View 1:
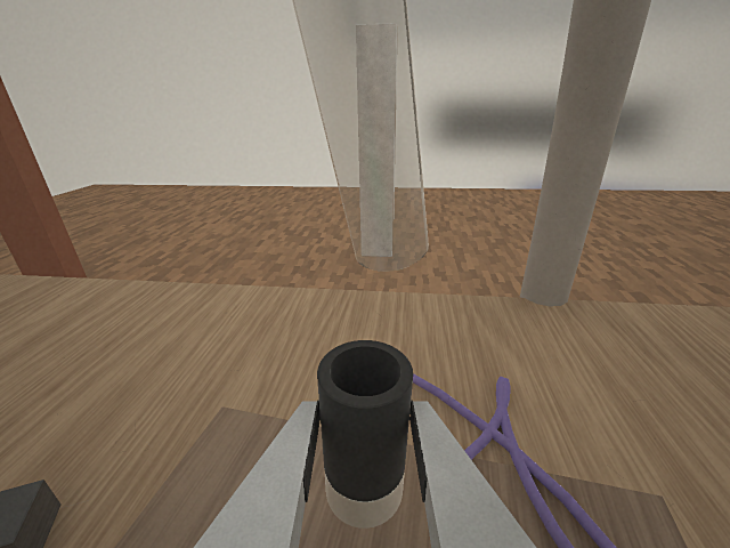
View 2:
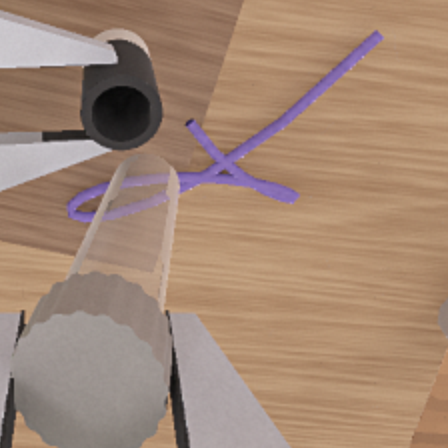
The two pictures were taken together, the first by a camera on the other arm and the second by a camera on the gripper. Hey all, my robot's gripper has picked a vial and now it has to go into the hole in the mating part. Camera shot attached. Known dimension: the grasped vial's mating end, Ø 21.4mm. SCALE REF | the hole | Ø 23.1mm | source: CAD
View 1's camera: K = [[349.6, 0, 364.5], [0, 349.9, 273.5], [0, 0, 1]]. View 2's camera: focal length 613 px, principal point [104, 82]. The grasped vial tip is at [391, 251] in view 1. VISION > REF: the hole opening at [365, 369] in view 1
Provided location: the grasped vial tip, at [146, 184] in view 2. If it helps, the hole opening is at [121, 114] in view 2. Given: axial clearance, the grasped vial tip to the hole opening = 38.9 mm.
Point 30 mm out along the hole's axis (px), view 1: [365, 288]
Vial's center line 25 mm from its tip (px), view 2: [137, 214]
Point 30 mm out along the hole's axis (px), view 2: [124, 151]
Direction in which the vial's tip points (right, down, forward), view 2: [0.16, -0.17, 0.97]
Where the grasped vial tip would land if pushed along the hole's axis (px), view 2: [138, 132]
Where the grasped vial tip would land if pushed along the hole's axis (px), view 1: [387, 355]
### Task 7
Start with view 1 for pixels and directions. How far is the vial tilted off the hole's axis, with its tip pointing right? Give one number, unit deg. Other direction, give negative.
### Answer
10.4
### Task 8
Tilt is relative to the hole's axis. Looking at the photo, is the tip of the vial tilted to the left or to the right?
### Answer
To the right.
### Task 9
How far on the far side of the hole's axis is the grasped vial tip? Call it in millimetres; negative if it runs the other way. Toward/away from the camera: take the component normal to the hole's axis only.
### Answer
7.0
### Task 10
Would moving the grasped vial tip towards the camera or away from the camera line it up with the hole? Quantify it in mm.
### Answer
7.0 mm towards
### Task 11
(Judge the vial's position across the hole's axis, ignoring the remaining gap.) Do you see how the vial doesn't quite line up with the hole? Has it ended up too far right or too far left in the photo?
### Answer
It's ended up too far right.
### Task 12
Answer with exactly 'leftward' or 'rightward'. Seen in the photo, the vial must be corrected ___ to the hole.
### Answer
leftward
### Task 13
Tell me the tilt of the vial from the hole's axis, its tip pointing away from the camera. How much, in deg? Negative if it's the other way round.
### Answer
10.7
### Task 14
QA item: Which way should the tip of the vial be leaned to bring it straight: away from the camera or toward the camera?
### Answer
The tip should be leaned 10.7° toward the camera.
